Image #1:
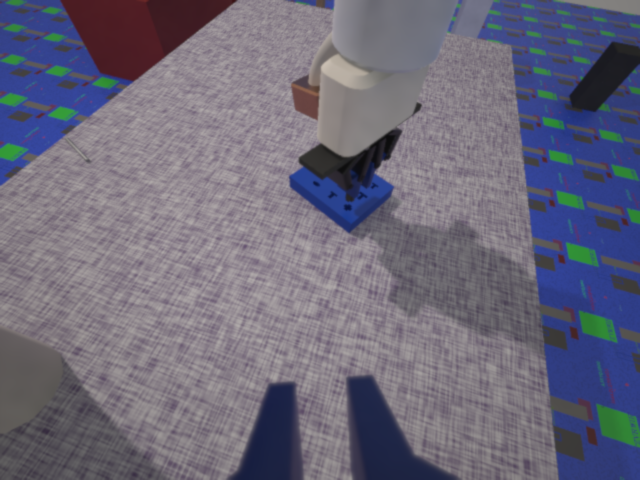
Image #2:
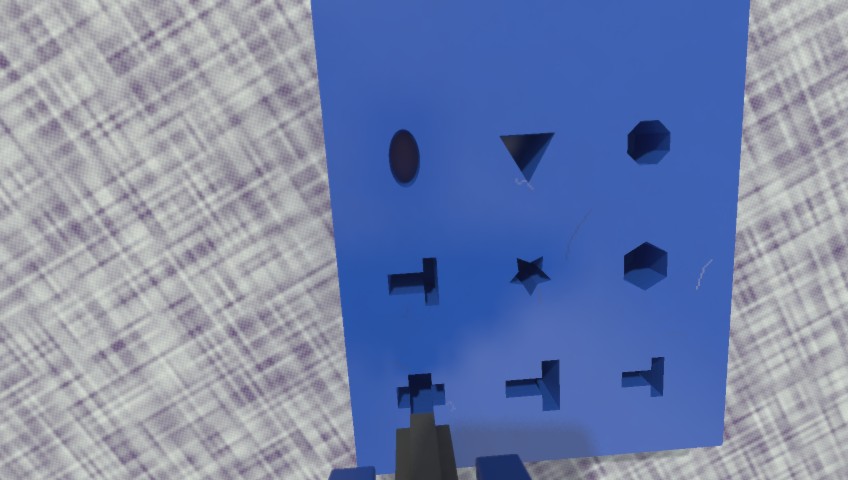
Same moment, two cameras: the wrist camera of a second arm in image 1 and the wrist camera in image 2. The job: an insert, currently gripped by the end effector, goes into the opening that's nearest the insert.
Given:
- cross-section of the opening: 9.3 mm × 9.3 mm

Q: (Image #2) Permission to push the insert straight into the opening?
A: Yes. It's lined up and straight, so guide it straight in.
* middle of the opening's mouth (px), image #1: (347, 207)
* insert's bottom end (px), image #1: (349, 199)
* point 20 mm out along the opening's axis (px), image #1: (350, 194)
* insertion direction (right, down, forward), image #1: [-0.06, 0.55, 0.83]
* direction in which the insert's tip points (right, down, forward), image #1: [-0.06, 0.55, 0.83]
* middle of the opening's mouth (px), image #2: (421, 396)
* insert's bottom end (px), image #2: (423, 435)
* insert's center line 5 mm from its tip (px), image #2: (424, 454)
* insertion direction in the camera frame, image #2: [-0.04, -0.19, 0.98]
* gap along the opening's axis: 12.9 mm
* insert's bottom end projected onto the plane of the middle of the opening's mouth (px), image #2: (420, 396)
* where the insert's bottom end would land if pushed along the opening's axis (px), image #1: (347, 207)
